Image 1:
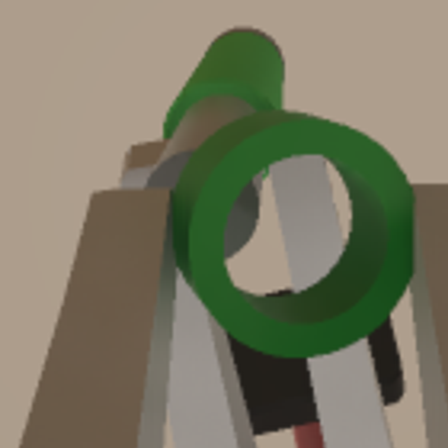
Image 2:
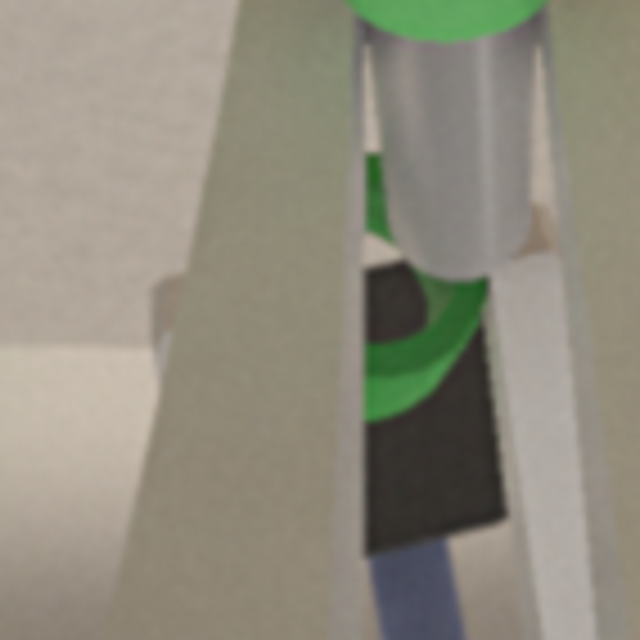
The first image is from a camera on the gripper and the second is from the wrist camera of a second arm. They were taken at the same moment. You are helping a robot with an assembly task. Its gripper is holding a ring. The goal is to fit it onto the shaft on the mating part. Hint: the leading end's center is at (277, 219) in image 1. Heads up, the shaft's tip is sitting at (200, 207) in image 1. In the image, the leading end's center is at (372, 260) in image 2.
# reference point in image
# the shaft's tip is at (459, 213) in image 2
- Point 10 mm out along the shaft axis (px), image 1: (192, 233)
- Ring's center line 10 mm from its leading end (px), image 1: (306, 239)
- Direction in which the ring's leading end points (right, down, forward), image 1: [-0.28, -0.15, 0.95]
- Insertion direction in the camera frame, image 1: [-0.02, -0.22, 0.98]
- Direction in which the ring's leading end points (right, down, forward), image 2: [0.26, -0.56, -0.79]
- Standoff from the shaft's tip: 6 mm
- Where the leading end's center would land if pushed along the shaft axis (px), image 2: (367, 231)
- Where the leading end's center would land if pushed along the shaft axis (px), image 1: (277, 206)
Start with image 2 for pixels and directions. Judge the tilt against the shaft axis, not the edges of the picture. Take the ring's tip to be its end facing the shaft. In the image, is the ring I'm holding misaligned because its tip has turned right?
Yes
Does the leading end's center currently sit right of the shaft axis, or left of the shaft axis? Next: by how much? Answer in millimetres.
8 mm left
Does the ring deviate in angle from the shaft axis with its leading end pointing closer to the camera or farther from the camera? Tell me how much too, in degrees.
2 deg closer
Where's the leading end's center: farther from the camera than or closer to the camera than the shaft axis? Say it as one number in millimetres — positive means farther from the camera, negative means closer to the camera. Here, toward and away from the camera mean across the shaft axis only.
-1
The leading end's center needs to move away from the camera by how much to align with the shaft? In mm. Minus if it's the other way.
1
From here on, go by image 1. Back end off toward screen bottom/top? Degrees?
Toward screen top, 4°
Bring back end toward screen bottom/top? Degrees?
Toward screen bottom, 4°
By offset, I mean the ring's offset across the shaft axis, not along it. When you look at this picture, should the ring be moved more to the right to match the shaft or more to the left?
left
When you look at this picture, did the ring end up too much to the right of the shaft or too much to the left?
right
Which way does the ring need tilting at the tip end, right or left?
Right
